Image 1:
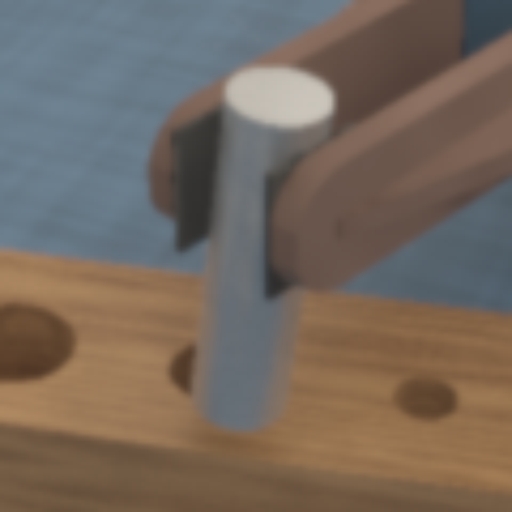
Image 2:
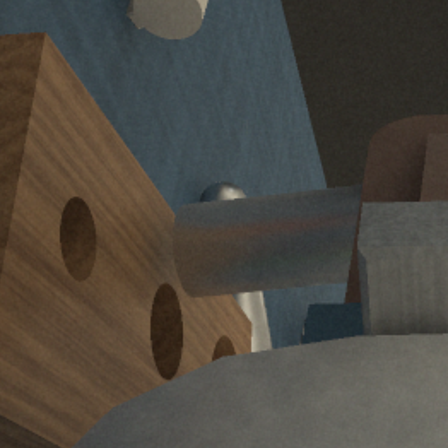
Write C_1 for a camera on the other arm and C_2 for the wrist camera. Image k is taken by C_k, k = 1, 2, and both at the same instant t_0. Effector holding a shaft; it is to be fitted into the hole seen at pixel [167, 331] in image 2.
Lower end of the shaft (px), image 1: [238, 398]
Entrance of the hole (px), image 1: [215, 371]
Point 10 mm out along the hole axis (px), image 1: [217, 320]
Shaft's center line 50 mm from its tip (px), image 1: [276, 120]
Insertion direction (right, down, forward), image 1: [-0.02, 0.84, 0.54]
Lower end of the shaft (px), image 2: [190, 251]
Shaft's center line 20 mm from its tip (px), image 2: [318, 237]
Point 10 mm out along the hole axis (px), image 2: [232, 327]
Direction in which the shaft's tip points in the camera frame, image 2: [-0.99, 0.10, 0.08]
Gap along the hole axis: 4.3 mm
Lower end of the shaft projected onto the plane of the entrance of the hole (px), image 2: [162, 252]
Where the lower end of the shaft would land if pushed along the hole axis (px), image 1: [237, 419]
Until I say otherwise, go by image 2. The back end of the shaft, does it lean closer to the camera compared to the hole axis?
Yes
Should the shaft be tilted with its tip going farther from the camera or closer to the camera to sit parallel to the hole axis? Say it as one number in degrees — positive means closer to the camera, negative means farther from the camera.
+3
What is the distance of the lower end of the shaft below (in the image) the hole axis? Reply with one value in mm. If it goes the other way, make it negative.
-12.1
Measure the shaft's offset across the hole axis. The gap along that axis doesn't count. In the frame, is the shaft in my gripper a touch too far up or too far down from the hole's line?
up
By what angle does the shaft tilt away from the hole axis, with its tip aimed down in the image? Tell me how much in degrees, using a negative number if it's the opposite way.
+2
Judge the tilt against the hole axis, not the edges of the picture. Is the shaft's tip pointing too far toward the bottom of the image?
Yes
